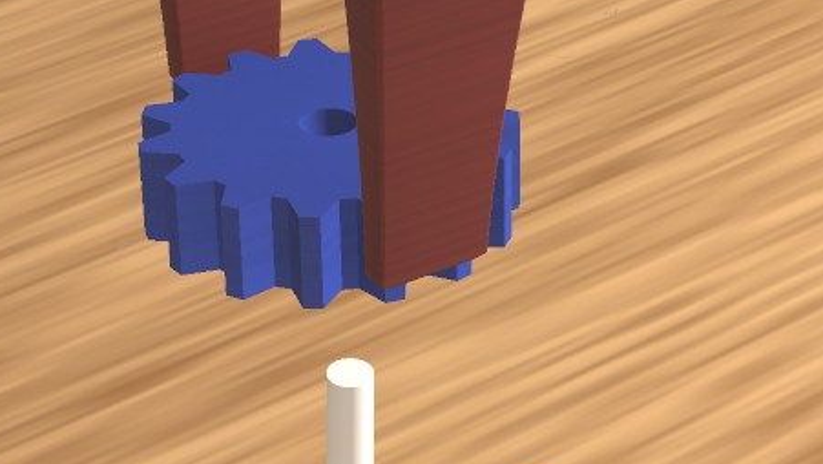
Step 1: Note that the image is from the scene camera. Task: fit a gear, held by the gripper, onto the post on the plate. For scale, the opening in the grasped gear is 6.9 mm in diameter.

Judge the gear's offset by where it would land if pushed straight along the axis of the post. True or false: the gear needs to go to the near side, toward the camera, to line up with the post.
True
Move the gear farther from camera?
No
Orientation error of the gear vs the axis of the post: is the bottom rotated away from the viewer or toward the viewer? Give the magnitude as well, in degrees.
toward, 5 degrees
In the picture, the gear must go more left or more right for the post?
More right
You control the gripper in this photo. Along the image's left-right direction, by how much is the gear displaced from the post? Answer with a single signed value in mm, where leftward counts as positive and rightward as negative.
+2 mm
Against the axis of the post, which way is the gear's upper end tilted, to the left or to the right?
left
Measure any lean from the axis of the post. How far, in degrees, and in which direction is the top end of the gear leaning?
2° to the left
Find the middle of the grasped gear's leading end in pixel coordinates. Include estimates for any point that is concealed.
(331, 209)
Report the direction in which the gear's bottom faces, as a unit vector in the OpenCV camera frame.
[0.03, 0.86, 0.51]
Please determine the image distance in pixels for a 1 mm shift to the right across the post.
8.2
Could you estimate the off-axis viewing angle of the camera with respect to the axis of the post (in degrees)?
52 degrees
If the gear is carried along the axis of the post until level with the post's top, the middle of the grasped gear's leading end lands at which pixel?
(331, 365)
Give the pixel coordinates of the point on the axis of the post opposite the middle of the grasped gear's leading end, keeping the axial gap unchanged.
(351, 217)
